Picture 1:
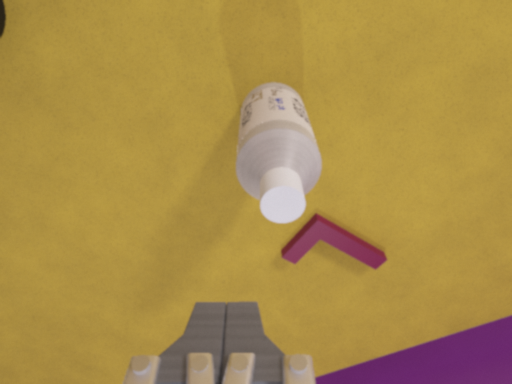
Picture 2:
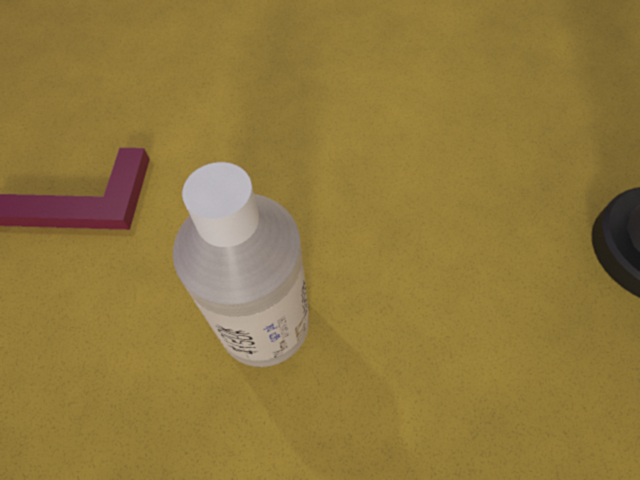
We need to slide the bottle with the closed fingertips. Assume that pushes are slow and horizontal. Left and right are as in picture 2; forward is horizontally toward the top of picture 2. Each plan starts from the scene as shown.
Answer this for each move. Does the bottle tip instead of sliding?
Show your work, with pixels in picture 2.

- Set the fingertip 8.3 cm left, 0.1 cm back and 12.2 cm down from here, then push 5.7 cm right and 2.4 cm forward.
Center of mass: (250, 283)
Path: (112, 233) to (248, 187)
The push is 13.9 cm up, and the edge of the base is 3.1 cm past the center of mass.
Tipping takes table friction over about 0.2, and most tables have more.
Answer: Yes

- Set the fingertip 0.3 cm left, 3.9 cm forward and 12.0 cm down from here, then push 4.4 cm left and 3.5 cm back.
Center of mass: (250, 283)
Path: (300, 155) to (195, 219)
The push is 14.0 cm up, and the edge of the base is 3.1 cm past the center of mass.
Tipping takes table friction over about 0.2, and most tables have more.
Answer: Yes
